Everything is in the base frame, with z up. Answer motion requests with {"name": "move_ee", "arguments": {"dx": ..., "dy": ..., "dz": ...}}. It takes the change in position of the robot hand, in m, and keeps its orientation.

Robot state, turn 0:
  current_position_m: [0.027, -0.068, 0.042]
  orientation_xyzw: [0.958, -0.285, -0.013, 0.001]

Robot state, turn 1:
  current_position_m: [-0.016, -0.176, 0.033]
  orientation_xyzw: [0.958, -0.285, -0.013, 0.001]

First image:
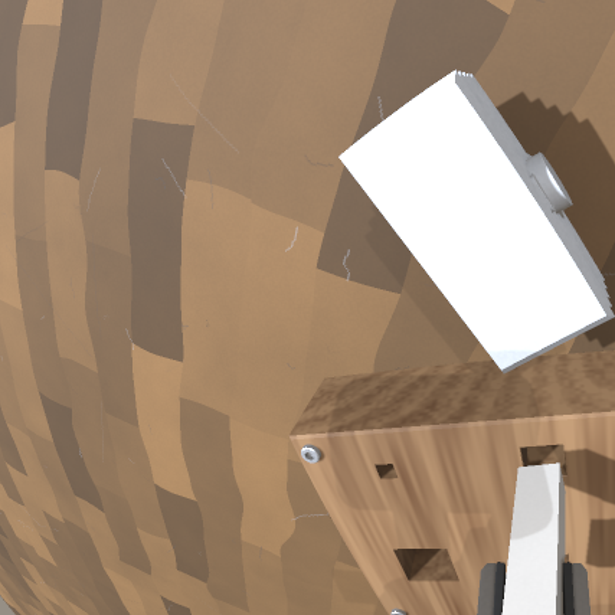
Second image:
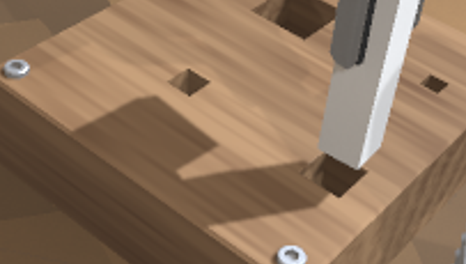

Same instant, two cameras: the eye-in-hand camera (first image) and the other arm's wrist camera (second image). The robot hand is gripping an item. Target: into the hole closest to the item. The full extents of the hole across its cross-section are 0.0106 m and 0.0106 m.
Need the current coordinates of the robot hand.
[-0.016, -0.176, 0.033]

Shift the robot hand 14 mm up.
{"name": "move_ee", "arguments": {"dx": 0.000, "dy": 0.000, "dz": 0.014}}

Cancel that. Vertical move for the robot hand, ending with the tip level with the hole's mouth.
{"name": "move_ee", "arguments": {"dx": 0.000, "dy": 0.000, "dz": -0.009}}
